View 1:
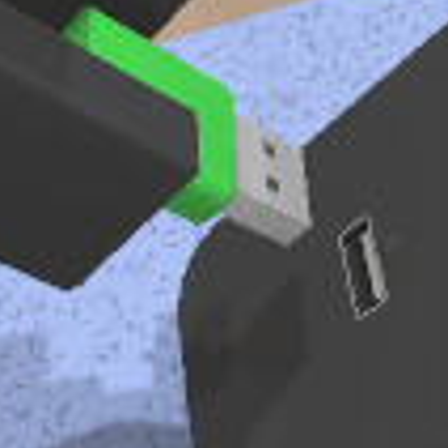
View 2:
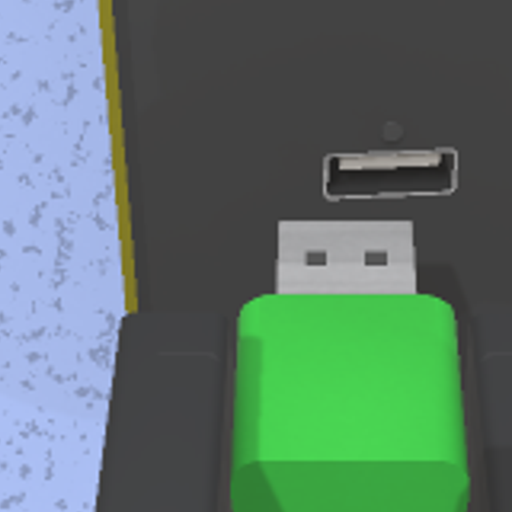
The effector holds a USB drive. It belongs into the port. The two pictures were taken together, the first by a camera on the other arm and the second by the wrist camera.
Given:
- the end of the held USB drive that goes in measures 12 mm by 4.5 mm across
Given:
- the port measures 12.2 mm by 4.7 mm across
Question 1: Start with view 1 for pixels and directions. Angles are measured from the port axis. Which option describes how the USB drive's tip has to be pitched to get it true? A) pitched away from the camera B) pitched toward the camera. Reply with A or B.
A
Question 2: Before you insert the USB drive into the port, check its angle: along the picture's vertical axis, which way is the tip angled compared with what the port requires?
Down
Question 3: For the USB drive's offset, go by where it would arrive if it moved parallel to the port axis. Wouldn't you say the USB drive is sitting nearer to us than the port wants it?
No
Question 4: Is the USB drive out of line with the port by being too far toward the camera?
No
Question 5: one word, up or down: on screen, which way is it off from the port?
up
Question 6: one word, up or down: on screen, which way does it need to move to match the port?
down
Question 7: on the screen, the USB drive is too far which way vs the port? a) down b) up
b
